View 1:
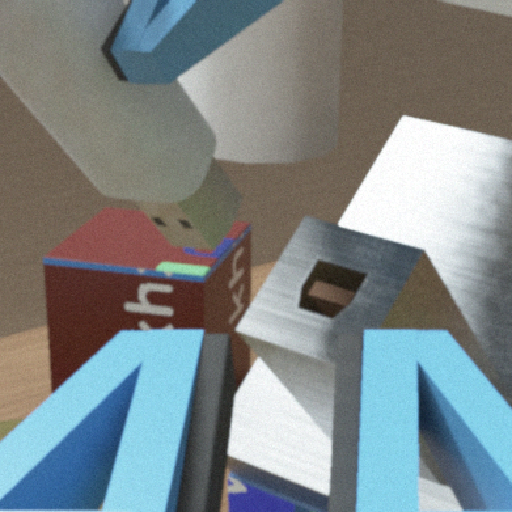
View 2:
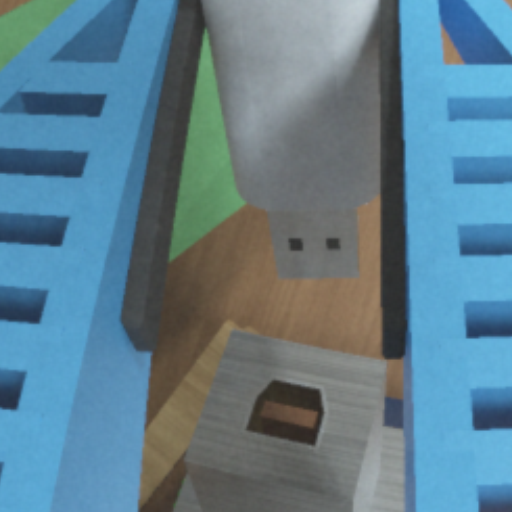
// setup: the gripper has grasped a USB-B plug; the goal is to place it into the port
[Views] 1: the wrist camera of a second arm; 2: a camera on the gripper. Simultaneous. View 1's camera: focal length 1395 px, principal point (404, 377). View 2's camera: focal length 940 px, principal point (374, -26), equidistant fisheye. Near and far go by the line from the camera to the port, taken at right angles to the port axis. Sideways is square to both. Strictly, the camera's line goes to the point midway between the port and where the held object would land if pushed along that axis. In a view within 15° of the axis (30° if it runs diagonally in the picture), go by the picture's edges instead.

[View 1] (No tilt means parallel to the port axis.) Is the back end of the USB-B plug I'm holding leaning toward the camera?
Yes.

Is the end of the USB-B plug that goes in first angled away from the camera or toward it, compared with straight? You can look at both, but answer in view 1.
away

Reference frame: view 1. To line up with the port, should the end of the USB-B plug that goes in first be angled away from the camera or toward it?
toward

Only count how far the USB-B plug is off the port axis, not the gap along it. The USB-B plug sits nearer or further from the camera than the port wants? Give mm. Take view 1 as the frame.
Nearer, 1.0 mm.

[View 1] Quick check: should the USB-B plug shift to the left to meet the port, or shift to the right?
It should shift to the right.

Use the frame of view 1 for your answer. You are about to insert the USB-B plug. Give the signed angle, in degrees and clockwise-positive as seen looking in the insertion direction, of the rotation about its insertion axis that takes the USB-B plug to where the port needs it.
+12.0°

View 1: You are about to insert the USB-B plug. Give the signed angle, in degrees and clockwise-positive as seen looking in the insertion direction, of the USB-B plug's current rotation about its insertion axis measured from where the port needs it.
-12.0°
